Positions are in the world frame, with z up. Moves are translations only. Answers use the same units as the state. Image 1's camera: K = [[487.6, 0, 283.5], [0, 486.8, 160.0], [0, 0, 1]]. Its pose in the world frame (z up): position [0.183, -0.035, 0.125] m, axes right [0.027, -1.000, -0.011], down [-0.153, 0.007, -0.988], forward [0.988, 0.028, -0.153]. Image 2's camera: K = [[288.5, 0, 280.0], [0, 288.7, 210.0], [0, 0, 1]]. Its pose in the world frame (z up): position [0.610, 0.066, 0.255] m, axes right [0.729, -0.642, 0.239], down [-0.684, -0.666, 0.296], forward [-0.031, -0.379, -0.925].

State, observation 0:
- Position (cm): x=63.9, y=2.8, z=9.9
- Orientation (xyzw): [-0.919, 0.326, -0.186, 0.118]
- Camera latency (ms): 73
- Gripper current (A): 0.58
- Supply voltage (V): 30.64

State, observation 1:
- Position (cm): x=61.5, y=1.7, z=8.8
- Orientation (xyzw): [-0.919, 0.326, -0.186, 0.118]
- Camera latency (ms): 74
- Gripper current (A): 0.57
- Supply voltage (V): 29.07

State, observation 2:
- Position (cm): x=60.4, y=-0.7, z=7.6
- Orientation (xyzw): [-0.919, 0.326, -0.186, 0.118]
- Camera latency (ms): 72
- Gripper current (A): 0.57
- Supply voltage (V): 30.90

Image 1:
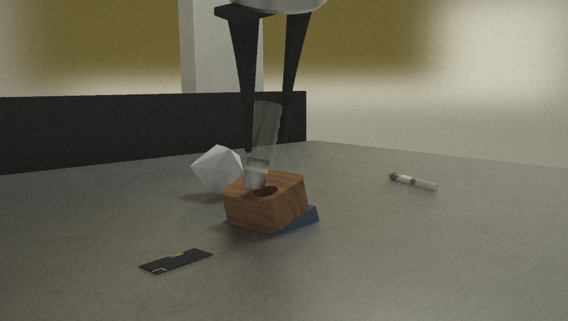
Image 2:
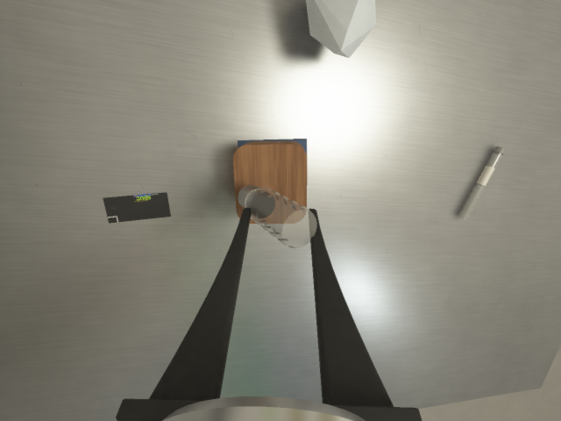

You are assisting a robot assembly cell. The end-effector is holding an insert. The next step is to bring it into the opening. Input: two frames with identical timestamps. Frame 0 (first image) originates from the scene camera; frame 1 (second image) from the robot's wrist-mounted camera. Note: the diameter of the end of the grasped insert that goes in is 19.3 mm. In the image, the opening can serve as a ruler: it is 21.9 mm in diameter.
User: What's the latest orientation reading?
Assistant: [-0.919, 0.326, -0.186, 0.118]
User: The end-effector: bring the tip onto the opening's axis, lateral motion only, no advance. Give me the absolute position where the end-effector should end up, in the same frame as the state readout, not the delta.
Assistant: x=60.4, y=-1.7, z=7.8
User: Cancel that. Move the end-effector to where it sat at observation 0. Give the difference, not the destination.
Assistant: x=3.5, y=3.5, z=2.3
